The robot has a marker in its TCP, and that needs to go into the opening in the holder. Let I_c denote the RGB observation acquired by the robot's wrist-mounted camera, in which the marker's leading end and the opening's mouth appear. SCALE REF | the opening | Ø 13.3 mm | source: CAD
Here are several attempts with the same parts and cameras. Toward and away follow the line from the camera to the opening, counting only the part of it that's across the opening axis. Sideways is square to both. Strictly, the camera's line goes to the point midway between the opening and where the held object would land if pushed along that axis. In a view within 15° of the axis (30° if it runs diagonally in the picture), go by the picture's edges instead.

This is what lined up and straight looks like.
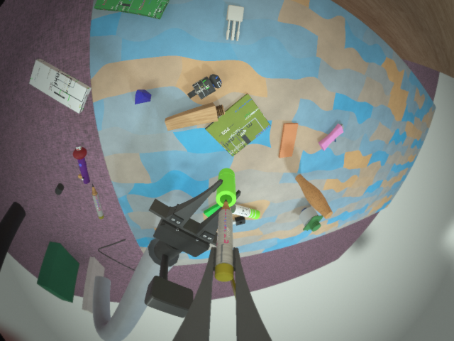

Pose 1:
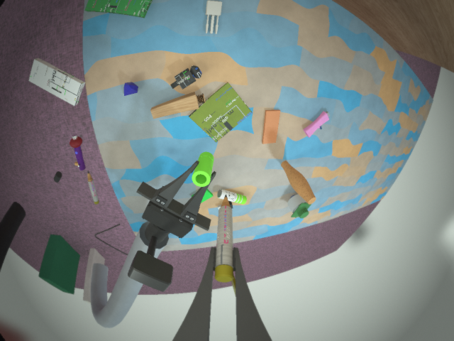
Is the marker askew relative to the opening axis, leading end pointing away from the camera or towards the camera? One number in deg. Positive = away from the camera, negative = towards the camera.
-2.2
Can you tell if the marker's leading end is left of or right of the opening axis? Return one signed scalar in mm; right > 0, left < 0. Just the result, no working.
+30
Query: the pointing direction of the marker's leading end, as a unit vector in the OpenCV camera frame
[0.00, -0.51, 0.86]

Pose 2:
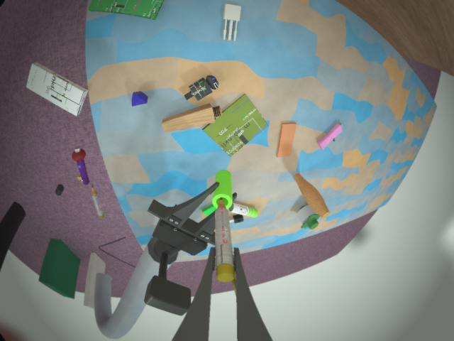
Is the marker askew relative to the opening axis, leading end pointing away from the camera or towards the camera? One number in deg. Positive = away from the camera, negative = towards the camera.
0.0
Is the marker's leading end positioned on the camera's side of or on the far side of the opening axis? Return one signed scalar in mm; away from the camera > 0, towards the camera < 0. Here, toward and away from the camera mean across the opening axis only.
-7
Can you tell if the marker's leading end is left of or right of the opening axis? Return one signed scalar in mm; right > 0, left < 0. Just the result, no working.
-1
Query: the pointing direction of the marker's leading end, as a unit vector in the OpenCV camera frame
[-0.07, -0.46, 0.88]

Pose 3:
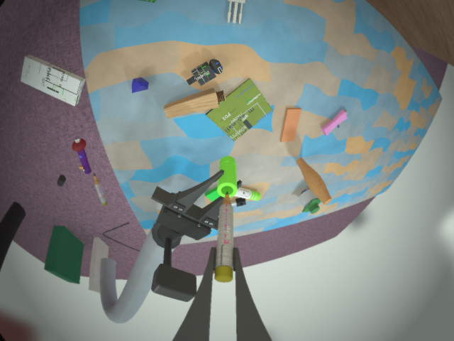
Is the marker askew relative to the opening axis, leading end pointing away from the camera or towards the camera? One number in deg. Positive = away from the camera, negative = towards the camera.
-0.1
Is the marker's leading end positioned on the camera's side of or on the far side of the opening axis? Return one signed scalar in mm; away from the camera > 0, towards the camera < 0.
-5
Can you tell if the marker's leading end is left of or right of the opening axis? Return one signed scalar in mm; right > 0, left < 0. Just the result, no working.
0
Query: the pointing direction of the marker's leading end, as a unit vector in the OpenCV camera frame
[0.02, -0.56, 0.83]

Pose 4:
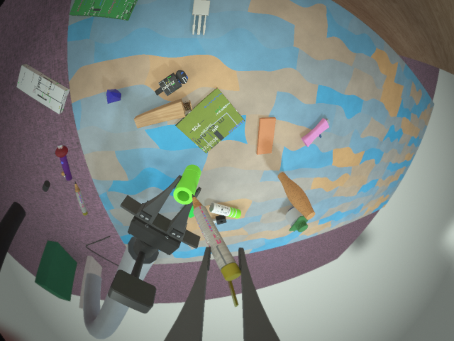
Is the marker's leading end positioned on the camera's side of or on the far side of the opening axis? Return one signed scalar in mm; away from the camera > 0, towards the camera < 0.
-7
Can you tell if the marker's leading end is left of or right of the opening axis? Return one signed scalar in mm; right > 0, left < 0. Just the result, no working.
+8
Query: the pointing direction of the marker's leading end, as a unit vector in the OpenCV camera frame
[-0.44, -0.53, 0.72]

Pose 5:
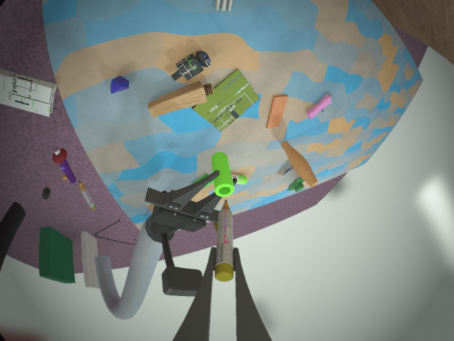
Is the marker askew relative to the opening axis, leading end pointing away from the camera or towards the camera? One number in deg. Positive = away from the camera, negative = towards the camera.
+18.3
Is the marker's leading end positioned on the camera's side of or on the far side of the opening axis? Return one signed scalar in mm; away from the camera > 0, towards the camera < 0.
+2
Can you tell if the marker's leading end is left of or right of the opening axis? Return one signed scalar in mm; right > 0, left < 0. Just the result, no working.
0
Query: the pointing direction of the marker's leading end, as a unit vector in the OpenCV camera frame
[0.00, -0.43, 0.90]

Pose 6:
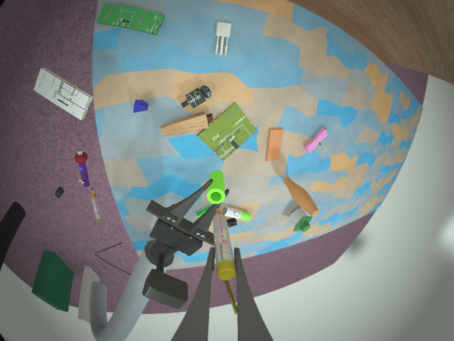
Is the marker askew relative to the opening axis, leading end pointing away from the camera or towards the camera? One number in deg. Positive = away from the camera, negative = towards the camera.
+4.9
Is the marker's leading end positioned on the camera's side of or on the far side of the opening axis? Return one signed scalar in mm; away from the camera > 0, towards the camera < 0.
0
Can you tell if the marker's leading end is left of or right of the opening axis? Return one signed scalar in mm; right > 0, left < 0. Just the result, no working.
+3
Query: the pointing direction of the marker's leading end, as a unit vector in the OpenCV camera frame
[-0.12, -0.31, 0.94]
